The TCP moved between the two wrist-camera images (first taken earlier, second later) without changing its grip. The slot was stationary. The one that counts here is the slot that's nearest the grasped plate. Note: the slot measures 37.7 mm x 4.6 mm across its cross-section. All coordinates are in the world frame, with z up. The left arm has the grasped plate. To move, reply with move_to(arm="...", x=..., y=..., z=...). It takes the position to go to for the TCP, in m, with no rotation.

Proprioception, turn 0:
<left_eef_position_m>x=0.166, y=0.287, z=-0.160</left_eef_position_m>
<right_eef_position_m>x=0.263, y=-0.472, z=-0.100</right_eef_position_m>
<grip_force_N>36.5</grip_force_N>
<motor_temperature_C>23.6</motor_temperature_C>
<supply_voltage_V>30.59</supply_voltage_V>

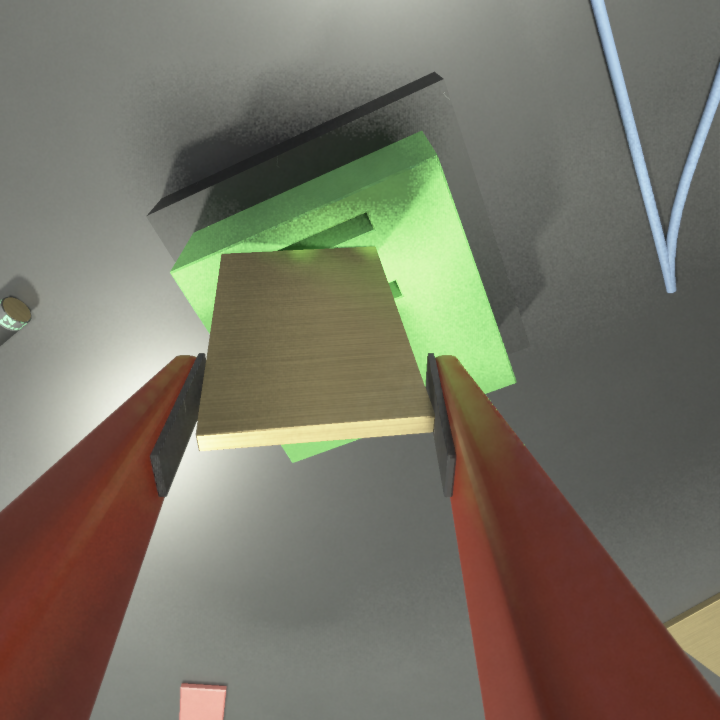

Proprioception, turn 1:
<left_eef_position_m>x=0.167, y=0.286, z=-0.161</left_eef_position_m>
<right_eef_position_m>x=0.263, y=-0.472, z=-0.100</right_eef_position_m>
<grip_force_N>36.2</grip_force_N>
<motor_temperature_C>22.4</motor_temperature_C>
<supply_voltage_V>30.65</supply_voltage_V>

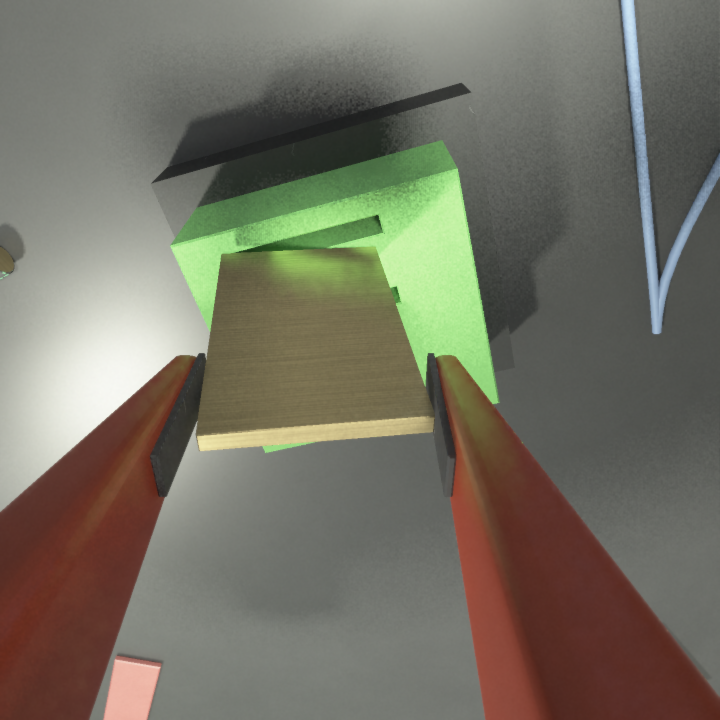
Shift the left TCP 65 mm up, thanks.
move_to(arm="left", x=0.167, y=0.286, z=-0.096)
